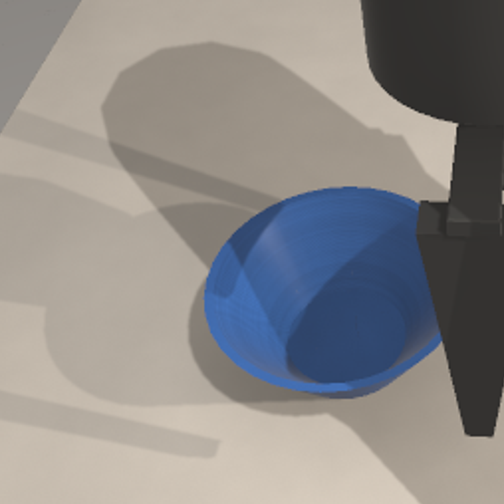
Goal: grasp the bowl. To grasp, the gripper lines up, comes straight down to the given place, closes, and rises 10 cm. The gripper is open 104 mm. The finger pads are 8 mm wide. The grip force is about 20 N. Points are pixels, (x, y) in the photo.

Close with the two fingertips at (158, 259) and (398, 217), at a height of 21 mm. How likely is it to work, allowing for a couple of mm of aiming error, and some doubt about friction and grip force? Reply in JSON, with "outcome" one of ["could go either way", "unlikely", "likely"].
{"outcome": "unlikely"}
